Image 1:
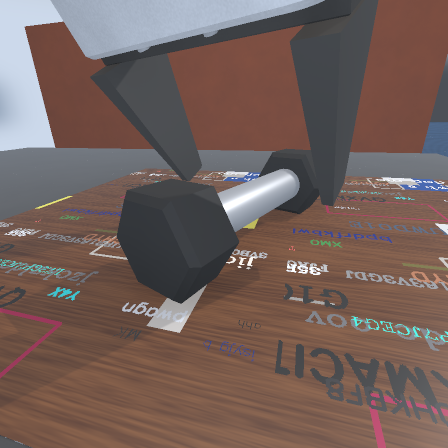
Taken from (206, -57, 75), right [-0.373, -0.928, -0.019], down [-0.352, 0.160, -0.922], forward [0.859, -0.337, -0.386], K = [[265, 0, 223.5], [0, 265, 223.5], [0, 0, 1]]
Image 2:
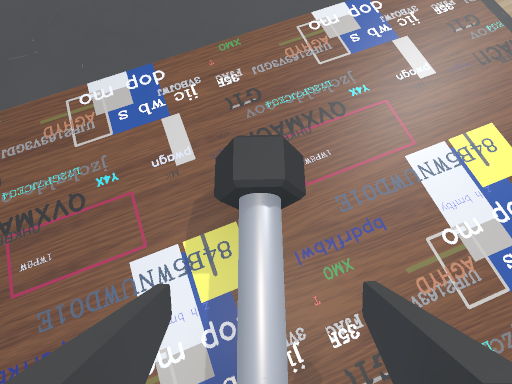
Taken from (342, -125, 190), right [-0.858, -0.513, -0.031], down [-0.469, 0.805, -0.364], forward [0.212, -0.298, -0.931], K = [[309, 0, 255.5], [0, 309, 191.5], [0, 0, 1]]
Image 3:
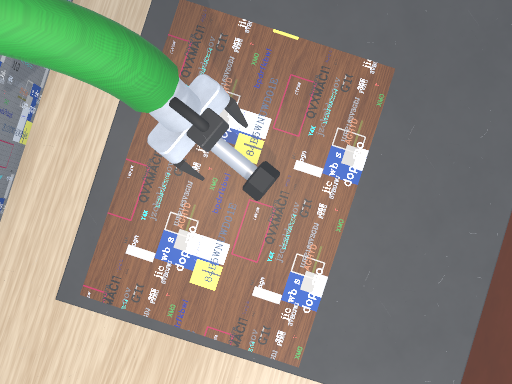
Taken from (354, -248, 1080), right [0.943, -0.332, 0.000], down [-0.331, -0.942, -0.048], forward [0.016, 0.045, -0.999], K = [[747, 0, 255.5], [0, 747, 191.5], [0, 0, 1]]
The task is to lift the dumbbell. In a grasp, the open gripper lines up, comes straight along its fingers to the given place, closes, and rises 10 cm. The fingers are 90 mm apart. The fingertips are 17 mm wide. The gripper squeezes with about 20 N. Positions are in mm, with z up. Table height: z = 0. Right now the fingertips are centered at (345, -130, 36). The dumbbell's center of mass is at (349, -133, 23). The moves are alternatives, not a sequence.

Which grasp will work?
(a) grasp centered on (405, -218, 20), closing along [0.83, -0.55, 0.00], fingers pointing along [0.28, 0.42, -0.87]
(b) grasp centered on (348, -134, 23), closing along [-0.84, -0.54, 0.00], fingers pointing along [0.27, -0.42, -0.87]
(b)

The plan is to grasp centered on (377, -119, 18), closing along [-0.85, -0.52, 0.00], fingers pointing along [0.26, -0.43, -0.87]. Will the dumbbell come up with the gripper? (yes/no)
yes

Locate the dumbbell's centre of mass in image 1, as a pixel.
(250, 200)

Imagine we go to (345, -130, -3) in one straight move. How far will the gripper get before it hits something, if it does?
About 33 mm

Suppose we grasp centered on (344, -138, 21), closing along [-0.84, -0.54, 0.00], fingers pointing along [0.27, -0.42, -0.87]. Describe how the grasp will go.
It's held firmly, and lifts cleanly.

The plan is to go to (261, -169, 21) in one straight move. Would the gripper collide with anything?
Yes.

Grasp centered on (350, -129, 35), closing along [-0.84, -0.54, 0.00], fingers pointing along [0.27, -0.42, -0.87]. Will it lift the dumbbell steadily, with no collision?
No.

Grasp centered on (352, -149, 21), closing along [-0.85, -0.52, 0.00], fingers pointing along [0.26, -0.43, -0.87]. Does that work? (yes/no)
yes

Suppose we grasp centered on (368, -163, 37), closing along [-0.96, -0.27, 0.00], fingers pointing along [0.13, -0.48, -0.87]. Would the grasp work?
No.

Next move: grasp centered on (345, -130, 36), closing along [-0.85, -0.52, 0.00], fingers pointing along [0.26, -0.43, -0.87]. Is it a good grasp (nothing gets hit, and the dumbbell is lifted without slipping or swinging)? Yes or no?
No

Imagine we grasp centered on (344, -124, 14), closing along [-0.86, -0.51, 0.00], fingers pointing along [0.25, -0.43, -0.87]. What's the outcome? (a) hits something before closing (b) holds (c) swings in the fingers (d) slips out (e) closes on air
b

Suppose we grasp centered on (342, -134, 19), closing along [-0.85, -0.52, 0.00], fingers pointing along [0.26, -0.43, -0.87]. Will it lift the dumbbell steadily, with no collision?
Yes.
